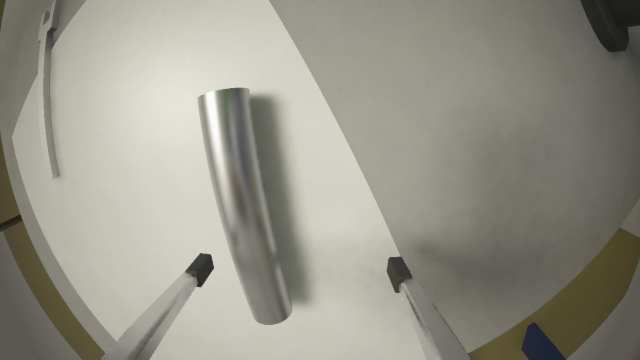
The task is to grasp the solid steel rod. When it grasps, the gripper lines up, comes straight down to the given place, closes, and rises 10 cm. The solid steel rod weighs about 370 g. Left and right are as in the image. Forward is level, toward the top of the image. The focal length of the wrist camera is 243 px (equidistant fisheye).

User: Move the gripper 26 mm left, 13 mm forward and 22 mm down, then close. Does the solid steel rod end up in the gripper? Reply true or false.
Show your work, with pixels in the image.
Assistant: Open fingertips: (182, 213) and (324, 216)
Their height above the table: 6 mm
Way in: clear.
The fingers overlap it by 17 mm from their tips.
Width at the pads: 23 mm
Once gripped, the pads press on it about 5° from head-on.
Weight: about 370 g
Center of mass: (246, 219), 1 mm horizontally from the middle of where it's gripped
The pads can hold that.
Answer: true

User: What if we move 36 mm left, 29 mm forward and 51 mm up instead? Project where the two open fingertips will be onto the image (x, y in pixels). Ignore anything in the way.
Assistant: (46, 240) and (267, 289)

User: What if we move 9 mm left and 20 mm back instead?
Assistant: (206, 294) and (362, 302)

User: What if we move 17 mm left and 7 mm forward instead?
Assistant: (177, 244) and (346, 252)

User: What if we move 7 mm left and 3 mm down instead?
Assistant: (202, 256) and (370, 261)

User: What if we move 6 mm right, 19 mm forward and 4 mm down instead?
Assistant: (222, 219) and (404, 219)
